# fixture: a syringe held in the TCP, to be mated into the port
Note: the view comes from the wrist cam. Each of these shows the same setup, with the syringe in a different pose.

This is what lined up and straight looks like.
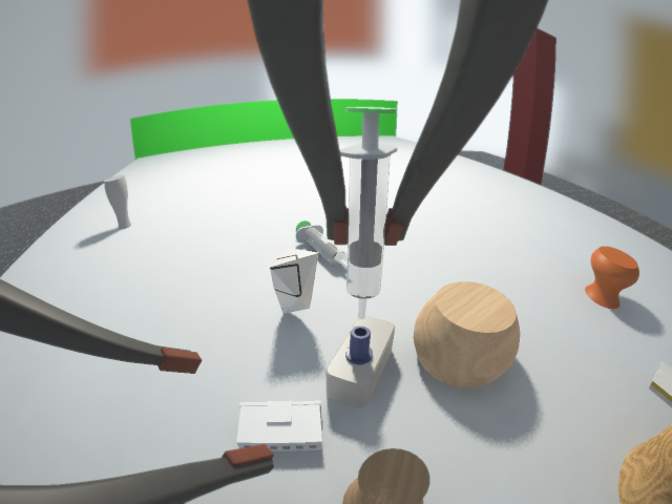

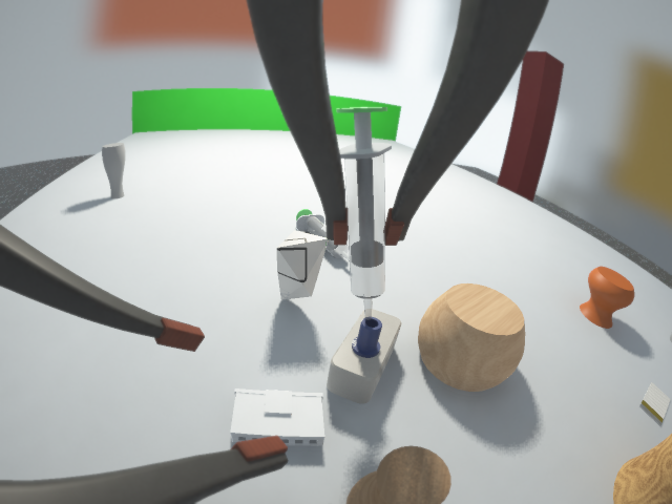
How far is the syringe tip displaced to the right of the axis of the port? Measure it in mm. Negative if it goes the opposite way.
-2.3
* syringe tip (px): [368, 317]

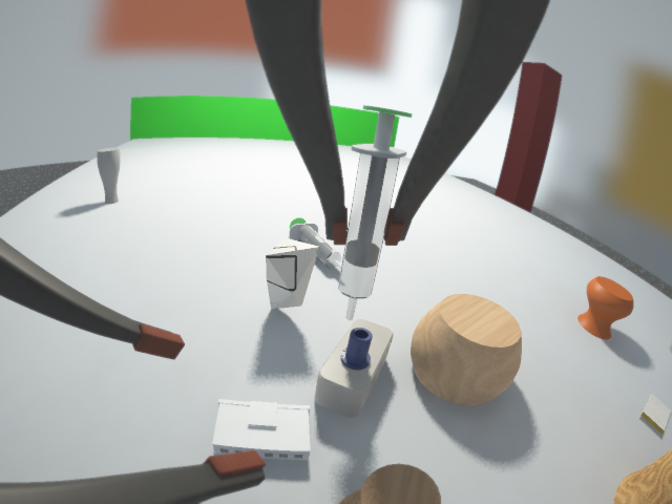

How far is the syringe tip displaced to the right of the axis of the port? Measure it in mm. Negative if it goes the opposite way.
-7.0
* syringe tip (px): [349, 318]
